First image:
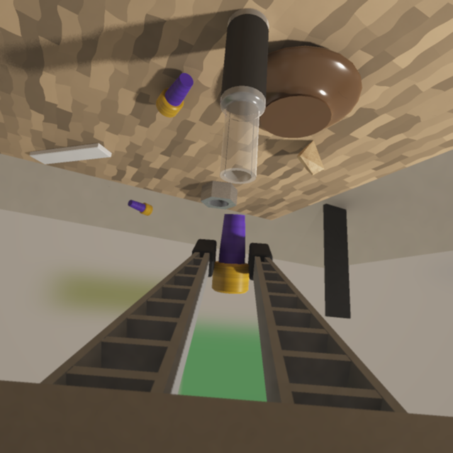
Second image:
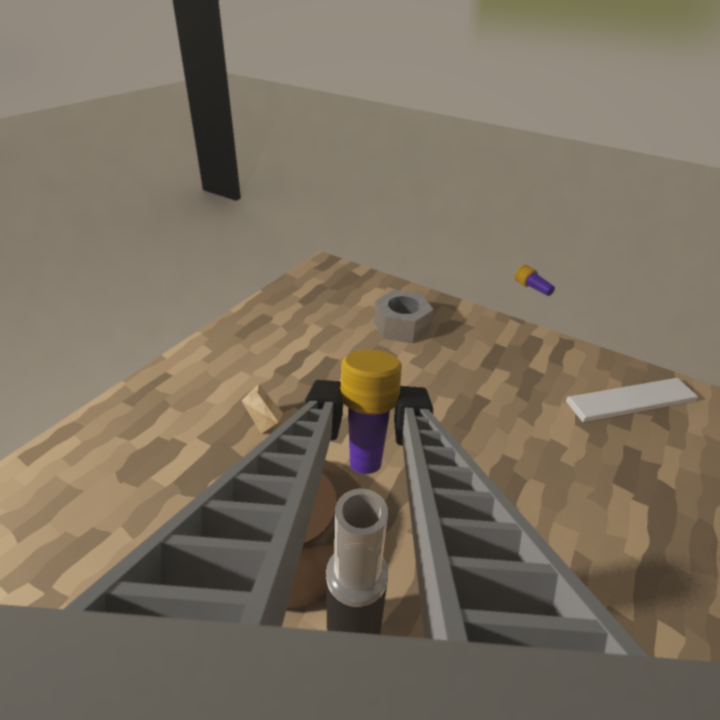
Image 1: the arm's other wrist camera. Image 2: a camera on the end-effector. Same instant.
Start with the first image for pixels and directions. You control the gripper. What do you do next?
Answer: Tilt the held plug's rear end 15° towards the camera, pivoting on its tip. Move the held plug 4.9 mm towards the camera. Then guide it straight in.
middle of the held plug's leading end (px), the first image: (234, 214)
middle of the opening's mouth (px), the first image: (237, 176)
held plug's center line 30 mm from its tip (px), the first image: (230, 279)
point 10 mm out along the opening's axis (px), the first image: (236, 196)
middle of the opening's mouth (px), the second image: (361, 510)
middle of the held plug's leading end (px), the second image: (365, 464)
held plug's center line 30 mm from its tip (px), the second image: (371, 377)
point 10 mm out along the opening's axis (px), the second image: (362, 492)
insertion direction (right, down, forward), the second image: [-0.04, 0.78, 0.62]
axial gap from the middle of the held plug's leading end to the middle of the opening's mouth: 17.4 mm
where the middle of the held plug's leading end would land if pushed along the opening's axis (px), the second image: (363, 498)
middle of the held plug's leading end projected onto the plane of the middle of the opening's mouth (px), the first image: (237, 180)
